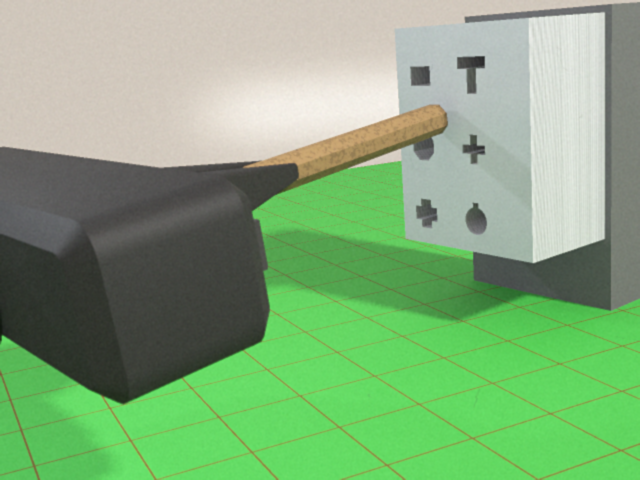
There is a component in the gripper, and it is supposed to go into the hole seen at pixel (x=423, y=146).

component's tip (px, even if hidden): [437, 118]
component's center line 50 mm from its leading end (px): [340, 152]
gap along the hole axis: 2 mm
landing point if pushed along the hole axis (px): [442, 117]
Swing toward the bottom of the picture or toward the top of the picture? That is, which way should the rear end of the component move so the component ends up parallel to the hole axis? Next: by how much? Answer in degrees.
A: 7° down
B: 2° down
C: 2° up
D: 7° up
D
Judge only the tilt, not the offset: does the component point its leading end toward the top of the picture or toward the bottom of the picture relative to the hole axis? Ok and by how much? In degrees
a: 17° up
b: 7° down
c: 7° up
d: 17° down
c
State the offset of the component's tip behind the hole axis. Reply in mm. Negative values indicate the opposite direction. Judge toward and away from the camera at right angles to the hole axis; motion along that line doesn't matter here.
-12
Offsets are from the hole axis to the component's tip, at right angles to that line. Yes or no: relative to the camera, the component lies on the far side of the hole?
No
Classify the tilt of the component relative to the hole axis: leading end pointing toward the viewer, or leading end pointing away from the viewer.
away
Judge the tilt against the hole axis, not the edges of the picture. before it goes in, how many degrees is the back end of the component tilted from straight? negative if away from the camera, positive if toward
+2°
